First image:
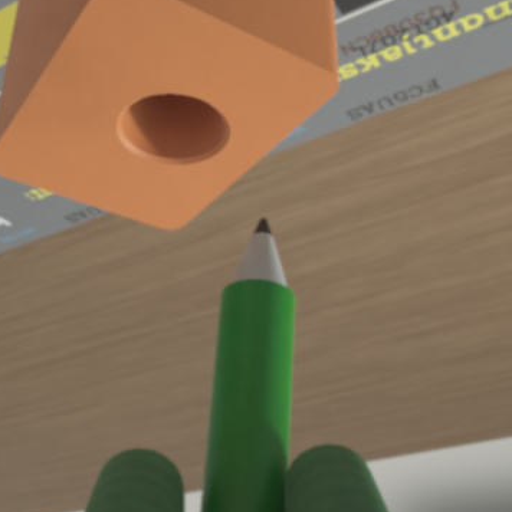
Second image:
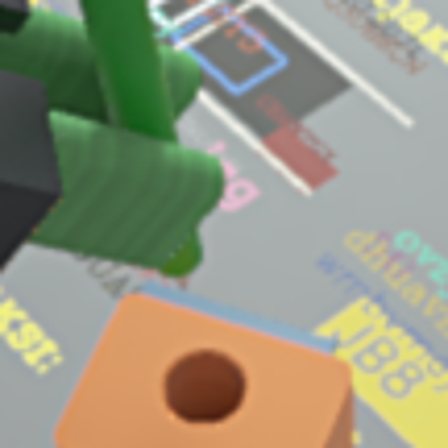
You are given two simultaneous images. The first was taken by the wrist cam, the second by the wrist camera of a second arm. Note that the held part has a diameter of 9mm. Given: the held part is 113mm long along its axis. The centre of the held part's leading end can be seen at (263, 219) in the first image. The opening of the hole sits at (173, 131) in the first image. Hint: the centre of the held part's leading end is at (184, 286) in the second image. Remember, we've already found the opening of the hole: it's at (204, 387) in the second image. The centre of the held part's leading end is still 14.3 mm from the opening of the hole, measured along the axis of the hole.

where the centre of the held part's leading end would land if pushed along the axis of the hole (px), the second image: (191, 327)
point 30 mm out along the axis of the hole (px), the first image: (161, 331)
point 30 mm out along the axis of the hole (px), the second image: (188, 298)
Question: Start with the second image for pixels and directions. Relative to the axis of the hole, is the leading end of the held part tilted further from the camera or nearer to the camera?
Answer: further
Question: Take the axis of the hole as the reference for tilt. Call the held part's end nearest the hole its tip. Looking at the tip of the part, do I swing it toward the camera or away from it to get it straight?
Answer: Toward
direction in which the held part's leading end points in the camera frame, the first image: [0.09, -0.85, 0.52]
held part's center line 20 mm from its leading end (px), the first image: (253, 362)
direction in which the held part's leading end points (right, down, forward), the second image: [0.03, 0.43, 0.90]
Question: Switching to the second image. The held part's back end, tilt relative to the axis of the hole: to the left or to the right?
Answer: left
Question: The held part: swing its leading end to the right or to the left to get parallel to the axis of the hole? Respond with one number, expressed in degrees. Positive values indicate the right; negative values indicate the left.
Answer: -2
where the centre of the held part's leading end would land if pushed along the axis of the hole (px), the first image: (262, 131)
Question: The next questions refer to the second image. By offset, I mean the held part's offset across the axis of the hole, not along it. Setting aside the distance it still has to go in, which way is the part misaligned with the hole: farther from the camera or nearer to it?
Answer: Farther
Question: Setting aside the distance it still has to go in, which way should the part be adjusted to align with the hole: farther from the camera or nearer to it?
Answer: Nearer
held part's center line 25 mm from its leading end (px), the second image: (166, 213)
